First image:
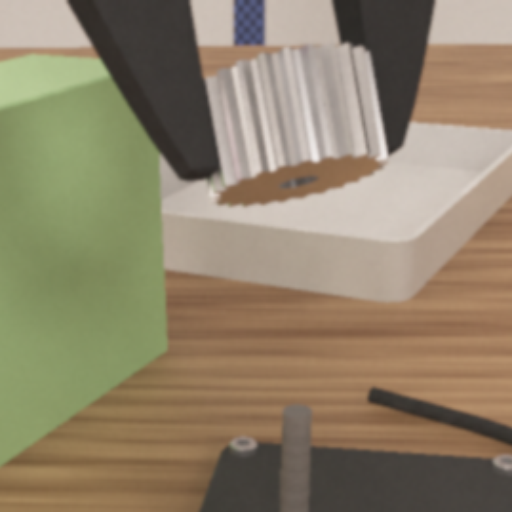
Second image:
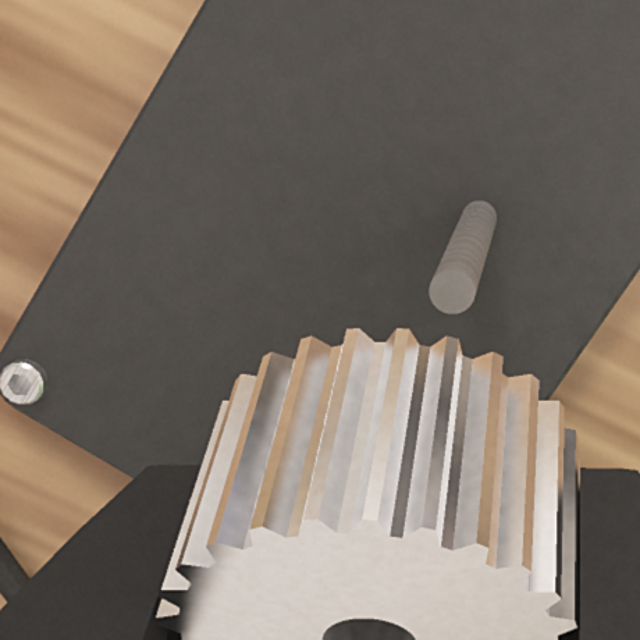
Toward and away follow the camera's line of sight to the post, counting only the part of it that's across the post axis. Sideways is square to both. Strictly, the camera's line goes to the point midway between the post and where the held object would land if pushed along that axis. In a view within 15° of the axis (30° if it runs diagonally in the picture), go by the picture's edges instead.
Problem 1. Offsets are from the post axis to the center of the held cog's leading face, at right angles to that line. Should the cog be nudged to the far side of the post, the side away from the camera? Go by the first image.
No
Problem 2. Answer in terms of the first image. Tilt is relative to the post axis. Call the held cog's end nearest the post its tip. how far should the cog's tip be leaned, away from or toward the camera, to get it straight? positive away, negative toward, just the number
+25.3°
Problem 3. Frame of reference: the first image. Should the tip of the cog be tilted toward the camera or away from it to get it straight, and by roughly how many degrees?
Away from the camera, 25.3°
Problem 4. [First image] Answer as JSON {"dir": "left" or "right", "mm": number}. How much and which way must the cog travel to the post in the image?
{"dir": "right", "mm": 0.9}
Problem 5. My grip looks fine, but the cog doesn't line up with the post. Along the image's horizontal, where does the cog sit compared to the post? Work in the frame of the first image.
To the left of it.
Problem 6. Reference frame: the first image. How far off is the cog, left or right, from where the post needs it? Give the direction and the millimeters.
0.9 mm left
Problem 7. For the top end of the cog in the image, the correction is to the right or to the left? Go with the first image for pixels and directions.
right
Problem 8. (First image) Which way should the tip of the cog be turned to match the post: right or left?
Left
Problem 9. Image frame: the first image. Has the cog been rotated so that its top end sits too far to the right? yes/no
no
